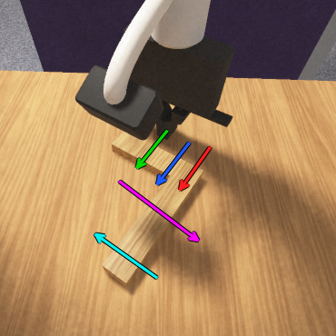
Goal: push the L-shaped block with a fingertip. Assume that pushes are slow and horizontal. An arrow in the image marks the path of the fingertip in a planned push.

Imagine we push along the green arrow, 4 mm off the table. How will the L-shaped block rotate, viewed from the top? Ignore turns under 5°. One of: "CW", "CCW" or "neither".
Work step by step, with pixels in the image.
The push goes from (166, 131) to (137, 167).
In the image, it goes mostly down.
The center of mass is at (153, 191).
The push's line passes left of the center of mass.
Pushing down, left of the center of mass, turns it counterclockwise.
Answer: CCW
